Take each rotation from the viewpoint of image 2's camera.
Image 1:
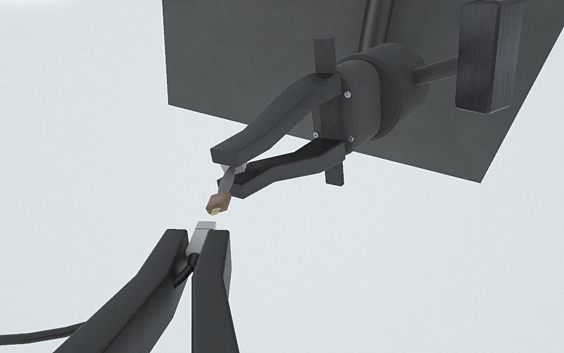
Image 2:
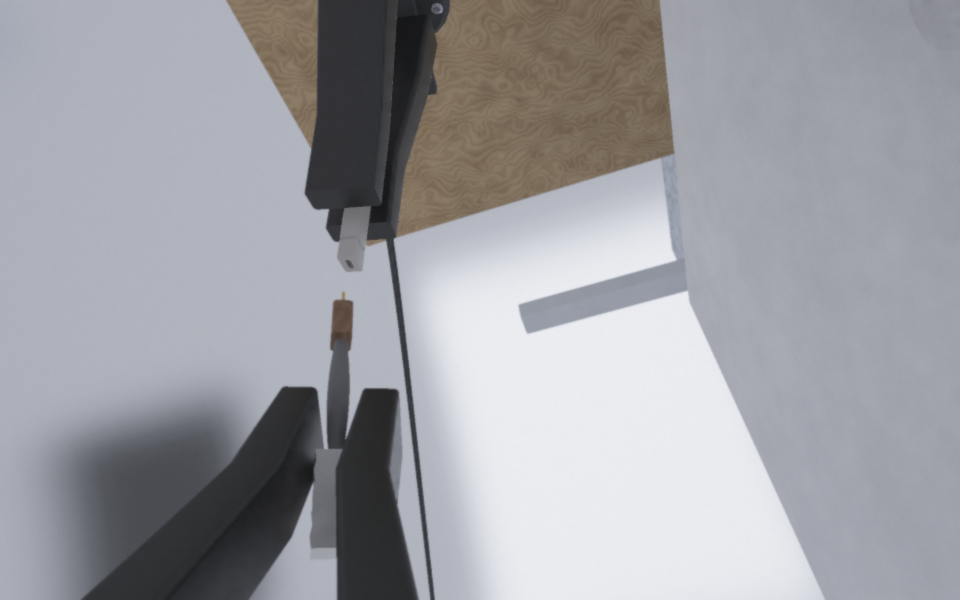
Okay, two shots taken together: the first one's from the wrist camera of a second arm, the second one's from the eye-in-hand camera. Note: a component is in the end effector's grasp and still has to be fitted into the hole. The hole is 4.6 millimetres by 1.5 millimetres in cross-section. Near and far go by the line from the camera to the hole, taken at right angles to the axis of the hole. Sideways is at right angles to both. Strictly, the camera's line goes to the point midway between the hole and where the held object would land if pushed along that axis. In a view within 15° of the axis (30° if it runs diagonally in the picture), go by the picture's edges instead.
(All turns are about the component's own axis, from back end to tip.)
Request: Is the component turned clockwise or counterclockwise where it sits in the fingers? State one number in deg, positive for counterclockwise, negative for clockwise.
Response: -14
